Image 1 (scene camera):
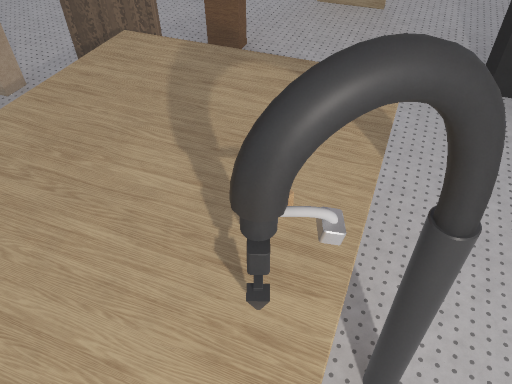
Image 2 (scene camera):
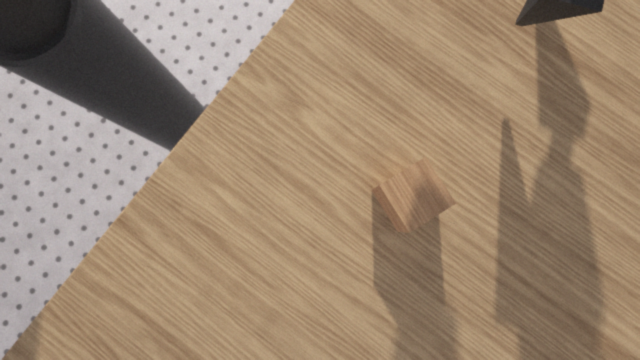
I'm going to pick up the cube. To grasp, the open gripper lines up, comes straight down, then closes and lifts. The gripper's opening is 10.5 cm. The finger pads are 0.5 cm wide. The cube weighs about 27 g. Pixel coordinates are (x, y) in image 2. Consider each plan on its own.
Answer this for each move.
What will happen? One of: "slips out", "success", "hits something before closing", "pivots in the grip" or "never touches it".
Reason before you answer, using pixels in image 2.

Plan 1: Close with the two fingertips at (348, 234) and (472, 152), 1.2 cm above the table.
Way in: clear.
The fingers overlap it by 2.4 cm from their tips.
Width at the pads: 3.5 cm
Once gripped, the pads press on it head-on.
Weight: about 27 g
Center of mass: (410, 196), 0.1 cm horizontally from the middle of where it's gripped
The pads can hold that.
Answer: success

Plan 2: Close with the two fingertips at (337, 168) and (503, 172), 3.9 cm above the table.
Way in: clear.
Between the pads: nothing. They close 0.3 cm short of it.
Answer: never touches it
